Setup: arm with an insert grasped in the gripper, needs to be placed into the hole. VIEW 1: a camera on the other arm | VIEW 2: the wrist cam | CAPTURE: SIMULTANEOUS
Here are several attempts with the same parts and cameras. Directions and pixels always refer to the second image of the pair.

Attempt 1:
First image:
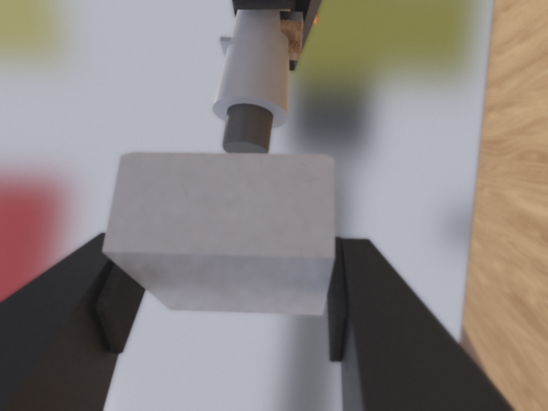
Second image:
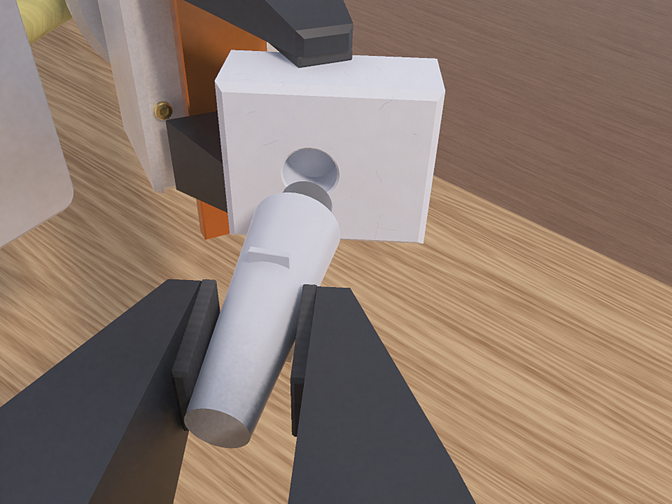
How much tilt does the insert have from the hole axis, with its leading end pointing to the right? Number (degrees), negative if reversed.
8
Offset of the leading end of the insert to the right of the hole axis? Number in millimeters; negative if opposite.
0
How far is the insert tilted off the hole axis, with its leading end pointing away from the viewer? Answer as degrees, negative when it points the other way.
-6
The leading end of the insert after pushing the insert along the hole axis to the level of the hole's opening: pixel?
(311, 174)

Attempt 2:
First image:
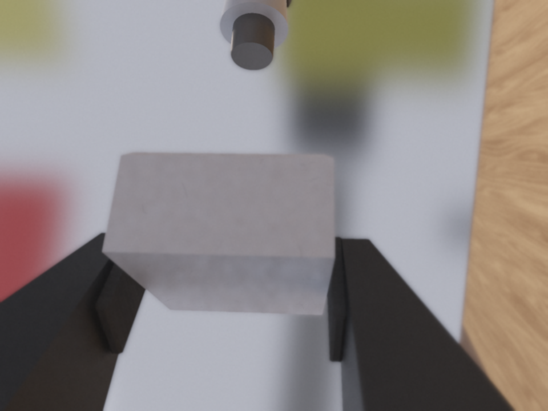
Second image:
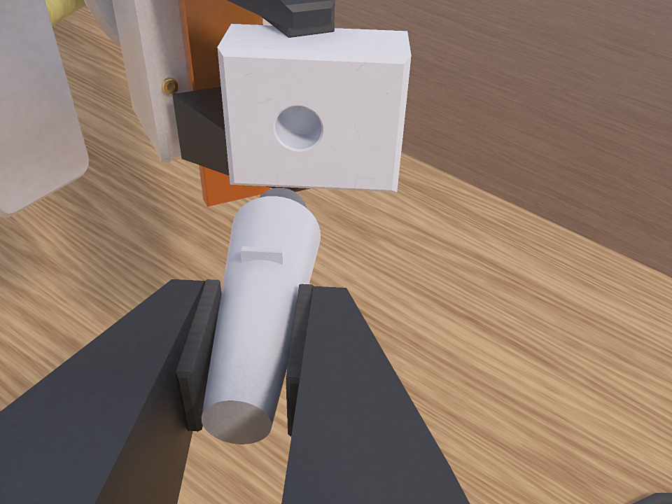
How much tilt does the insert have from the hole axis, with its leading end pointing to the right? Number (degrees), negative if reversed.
0
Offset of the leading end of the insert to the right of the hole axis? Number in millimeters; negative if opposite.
0
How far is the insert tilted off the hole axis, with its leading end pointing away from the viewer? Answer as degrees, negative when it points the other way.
0
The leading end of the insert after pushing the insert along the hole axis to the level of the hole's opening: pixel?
(298, 129)

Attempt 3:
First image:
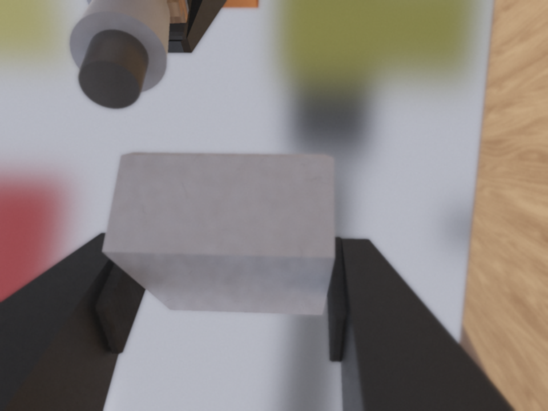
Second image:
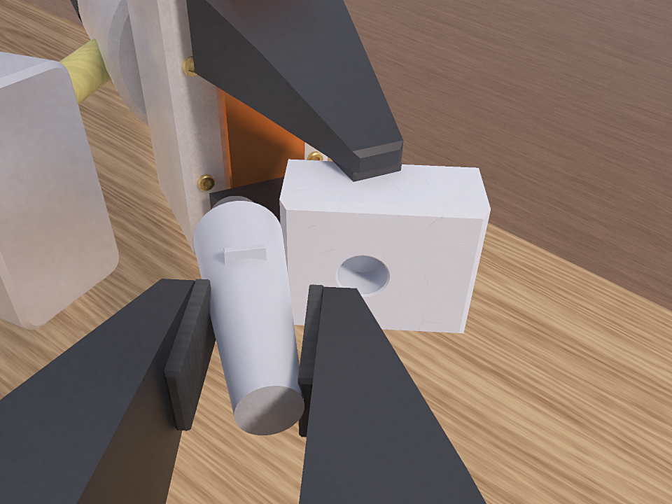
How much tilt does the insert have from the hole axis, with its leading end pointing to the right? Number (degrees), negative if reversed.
-15
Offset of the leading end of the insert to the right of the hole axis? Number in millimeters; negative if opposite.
-24
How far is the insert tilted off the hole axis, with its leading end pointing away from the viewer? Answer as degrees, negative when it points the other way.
6
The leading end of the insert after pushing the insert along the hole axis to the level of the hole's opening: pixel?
(240, 199)

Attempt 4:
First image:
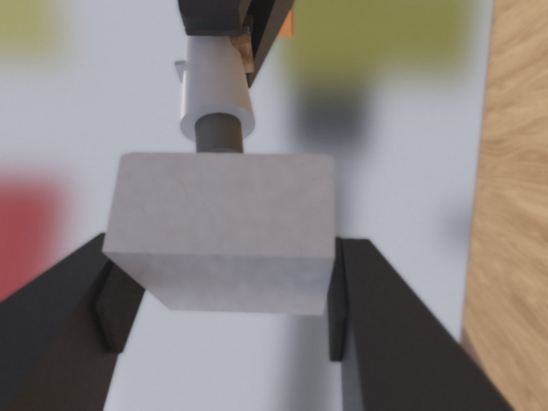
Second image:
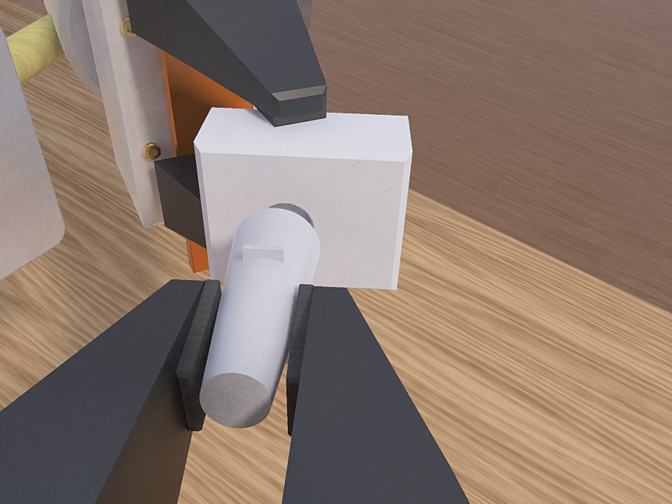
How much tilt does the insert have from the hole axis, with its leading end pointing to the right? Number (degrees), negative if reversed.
1
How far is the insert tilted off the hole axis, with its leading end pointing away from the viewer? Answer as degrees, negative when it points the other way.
8
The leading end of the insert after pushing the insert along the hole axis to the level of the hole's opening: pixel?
(286, 207)

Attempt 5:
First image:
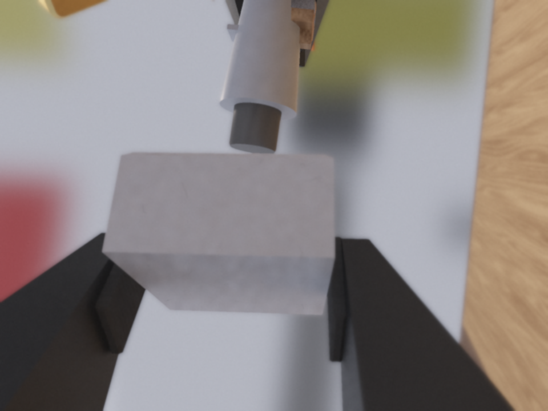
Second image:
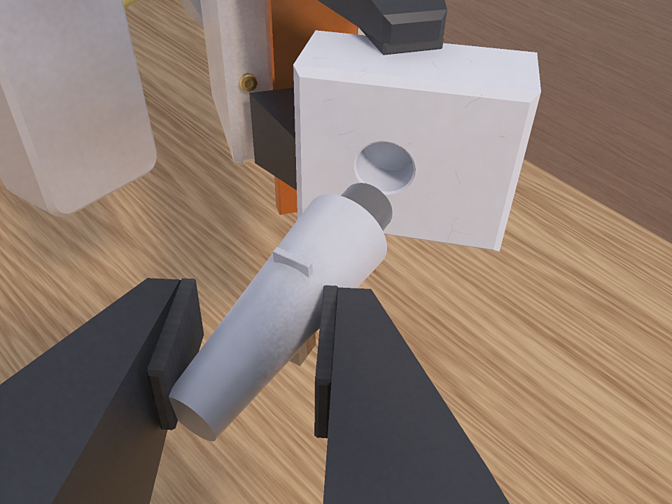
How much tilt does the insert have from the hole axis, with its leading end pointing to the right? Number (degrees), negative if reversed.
18
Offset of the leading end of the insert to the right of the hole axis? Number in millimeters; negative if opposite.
-1
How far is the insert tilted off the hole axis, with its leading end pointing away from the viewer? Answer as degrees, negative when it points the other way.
-10
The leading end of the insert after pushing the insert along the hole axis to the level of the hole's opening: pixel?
(377, 175)
